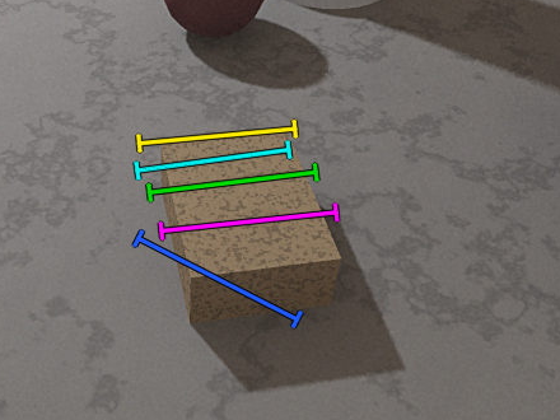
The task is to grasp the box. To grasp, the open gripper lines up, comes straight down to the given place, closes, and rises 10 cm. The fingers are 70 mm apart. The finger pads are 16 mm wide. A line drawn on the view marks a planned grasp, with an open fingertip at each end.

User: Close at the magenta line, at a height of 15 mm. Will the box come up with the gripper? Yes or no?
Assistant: Yes
